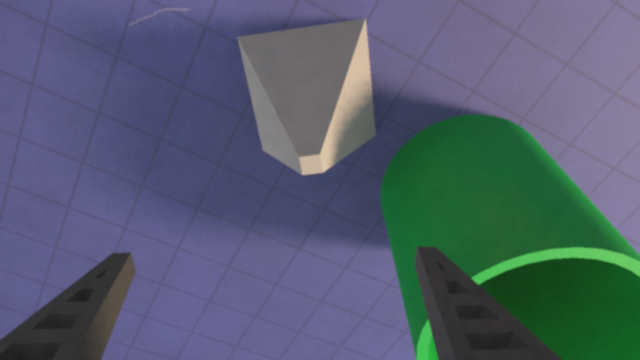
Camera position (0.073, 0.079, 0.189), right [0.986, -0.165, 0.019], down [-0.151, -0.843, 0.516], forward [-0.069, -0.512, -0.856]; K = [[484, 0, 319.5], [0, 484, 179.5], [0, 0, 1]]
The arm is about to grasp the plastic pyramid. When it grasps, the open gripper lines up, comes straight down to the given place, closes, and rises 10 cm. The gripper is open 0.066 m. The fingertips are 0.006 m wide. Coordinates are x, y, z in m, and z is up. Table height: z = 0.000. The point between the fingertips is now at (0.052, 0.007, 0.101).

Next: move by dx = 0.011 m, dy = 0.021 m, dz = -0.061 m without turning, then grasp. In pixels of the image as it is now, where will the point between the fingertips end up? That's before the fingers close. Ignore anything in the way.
(308, 78)

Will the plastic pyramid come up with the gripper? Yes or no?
No

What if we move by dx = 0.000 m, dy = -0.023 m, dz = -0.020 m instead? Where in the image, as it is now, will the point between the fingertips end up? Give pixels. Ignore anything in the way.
(296, 274)

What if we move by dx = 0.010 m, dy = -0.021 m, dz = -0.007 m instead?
(330, 295)
